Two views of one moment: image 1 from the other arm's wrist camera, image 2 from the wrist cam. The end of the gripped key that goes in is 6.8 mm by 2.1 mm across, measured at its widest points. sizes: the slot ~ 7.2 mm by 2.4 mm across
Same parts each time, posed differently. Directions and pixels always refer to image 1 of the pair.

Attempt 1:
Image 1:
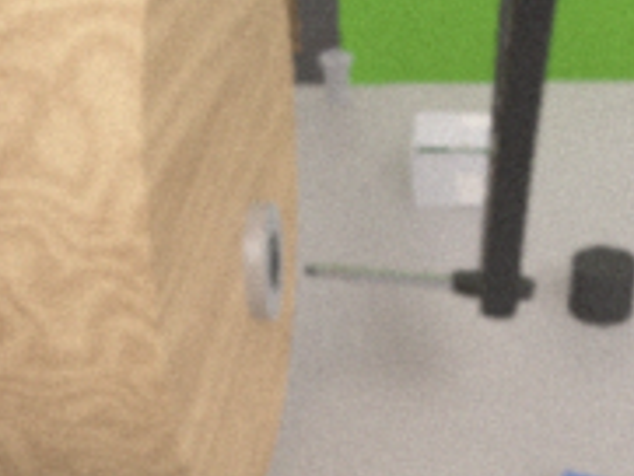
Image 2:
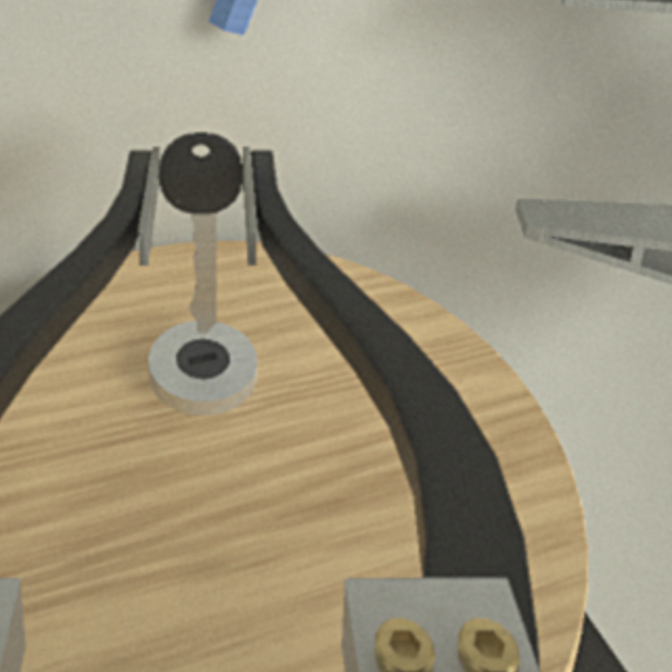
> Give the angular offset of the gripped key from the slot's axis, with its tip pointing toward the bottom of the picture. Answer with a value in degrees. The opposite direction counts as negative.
-3.6
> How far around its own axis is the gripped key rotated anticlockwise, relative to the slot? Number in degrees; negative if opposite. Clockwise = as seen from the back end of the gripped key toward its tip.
-17.5
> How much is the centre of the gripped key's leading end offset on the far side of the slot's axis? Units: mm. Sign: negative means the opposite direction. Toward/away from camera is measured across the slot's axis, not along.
0.7
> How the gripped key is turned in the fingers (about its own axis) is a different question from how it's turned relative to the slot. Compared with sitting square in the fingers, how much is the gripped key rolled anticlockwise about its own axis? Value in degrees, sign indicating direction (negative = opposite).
0.0
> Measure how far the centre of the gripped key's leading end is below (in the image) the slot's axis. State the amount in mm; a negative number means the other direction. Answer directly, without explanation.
1.5
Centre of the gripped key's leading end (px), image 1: [305, 269]
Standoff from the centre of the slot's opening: 6.5 mm

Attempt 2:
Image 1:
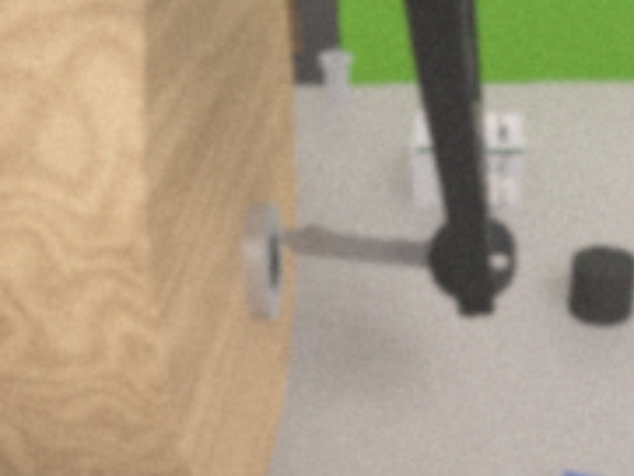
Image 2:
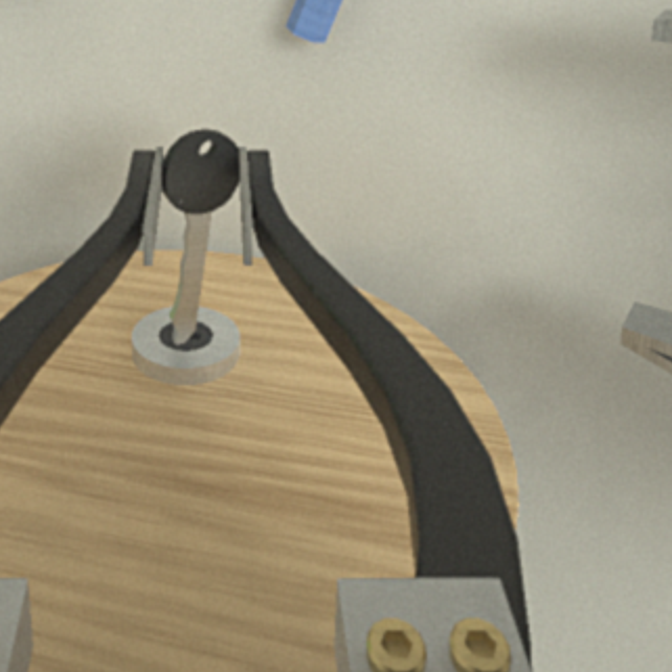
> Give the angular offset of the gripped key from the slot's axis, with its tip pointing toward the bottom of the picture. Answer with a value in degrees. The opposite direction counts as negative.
-5.6
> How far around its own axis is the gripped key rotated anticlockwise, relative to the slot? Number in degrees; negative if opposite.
40.5
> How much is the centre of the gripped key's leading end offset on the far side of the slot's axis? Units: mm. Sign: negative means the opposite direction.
-2.9
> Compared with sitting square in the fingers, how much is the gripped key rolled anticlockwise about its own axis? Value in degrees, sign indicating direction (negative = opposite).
27.5
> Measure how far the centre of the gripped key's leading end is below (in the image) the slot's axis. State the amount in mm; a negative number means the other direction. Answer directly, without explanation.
-5.6
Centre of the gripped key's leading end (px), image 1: [282, 234]
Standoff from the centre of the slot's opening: 2.3 mm

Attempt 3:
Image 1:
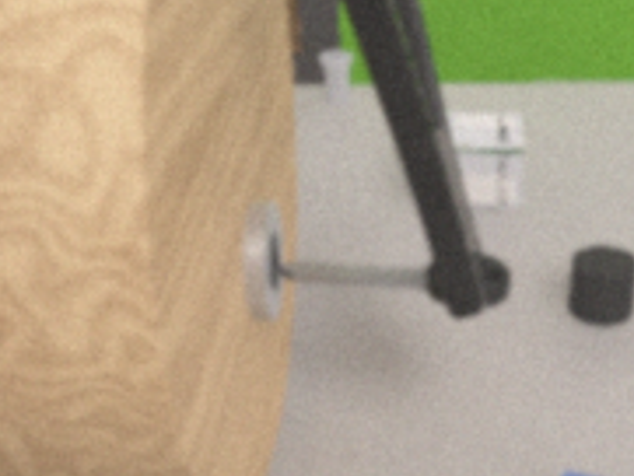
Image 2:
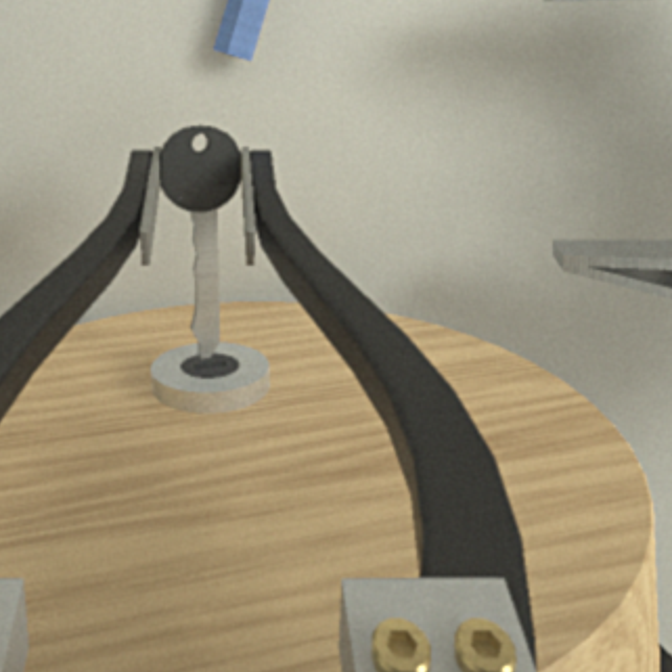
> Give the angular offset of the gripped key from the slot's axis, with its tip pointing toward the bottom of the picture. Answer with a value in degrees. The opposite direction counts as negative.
-2.1
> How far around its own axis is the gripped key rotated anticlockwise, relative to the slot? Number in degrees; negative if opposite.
2.6
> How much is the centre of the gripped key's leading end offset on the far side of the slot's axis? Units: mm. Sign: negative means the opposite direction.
1.8
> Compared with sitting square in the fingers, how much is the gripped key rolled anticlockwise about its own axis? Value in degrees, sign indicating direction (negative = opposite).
16.6
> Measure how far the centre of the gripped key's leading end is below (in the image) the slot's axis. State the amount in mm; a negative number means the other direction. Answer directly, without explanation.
1.6
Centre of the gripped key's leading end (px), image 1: [281, 269]
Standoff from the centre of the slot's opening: 1.1 mm

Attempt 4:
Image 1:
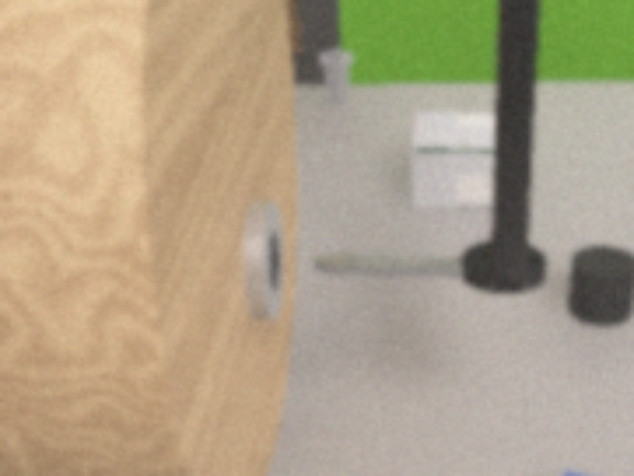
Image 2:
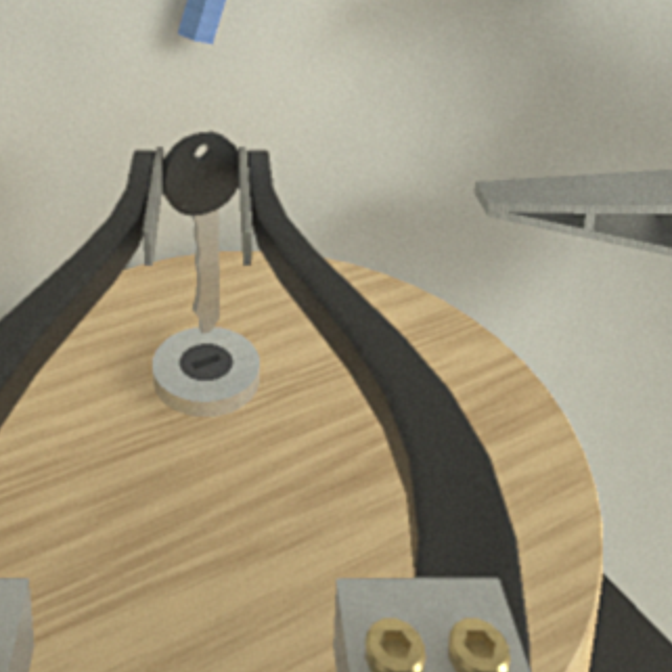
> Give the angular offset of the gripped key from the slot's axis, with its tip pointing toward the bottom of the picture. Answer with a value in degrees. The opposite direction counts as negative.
0.0
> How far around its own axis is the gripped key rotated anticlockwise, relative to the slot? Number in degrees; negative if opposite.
0.0
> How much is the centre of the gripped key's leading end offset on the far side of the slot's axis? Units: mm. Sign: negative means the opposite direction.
0.1
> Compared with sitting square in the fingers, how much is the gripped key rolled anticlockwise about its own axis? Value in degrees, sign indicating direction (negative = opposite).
25.5
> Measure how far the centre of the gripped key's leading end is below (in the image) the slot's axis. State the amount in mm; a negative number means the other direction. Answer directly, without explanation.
0.0
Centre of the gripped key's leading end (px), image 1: [315, 262]
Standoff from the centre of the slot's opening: 8.7 mm

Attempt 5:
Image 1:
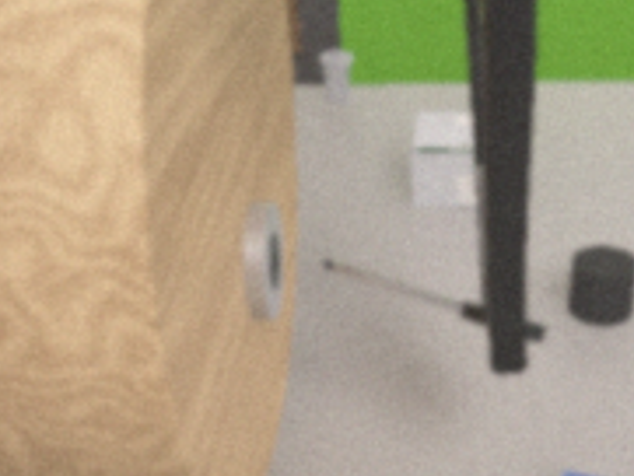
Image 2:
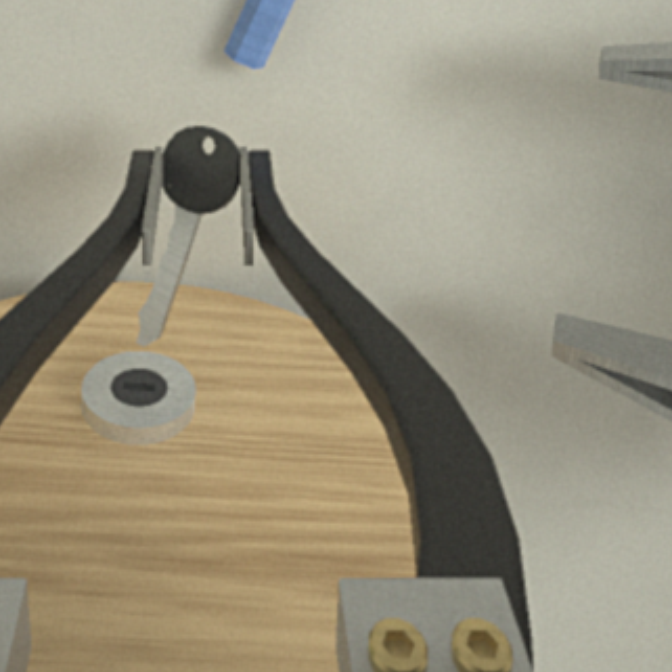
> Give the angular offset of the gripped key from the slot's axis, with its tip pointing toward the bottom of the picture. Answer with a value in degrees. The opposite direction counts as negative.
-16.6
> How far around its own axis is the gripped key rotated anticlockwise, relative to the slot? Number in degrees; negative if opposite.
-27.3
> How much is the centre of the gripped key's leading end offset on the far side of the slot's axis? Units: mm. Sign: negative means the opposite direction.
0.0
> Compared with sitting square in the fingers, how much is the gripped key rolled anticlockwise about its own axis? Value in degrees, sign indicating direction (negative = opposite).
-24.8
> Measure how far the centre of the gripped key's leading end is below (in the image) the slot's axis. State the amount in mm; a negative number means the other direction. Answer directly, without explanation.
0.0
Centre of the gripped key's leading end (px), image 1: [325, 262]
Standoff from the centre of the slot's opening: 10.8 mm

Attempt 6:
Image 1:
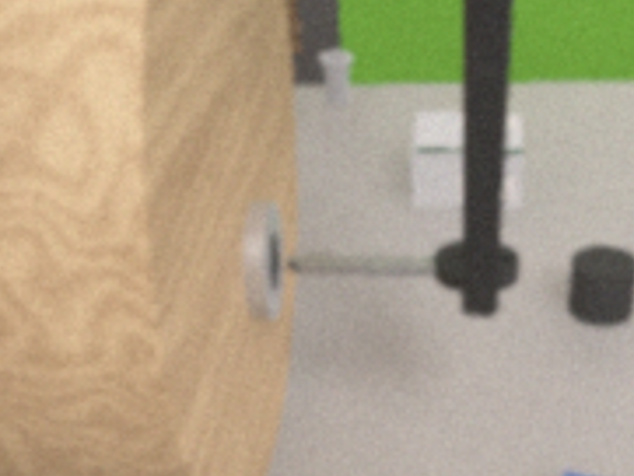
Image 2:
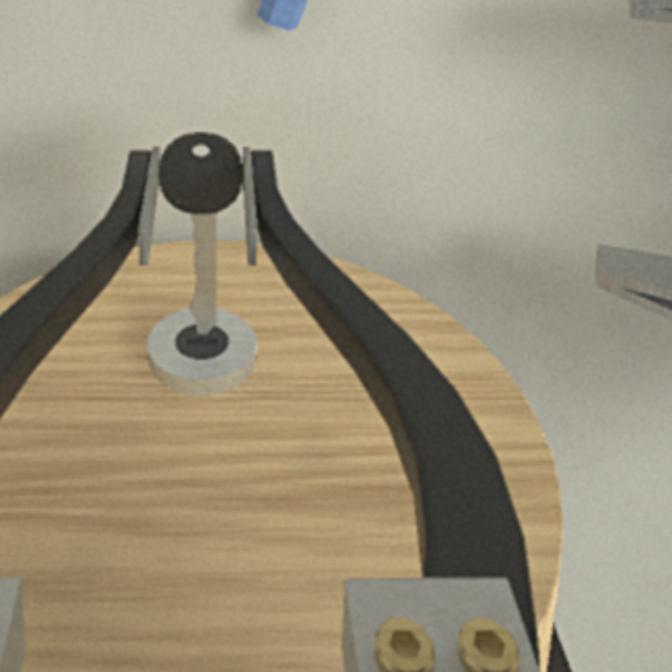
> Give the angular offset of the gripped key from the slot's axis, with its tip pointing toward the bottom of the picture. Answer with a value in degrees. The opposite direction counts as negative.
0.0
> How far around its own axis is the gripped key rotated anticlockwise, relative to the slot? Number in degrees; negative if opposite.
0.0
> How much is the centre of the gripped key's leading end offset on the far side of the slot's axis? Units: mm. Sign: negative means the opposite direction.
0.0
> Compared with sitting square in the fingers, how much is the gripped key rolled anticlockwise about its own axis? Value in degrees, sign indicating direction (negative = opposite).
0.0
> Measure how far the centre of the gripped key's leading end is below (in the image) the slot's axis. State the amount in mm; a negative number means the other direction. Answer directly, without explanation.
0.0
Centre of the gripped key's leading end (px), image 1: [287, 261]
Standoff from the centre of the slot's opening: 2.8 mm
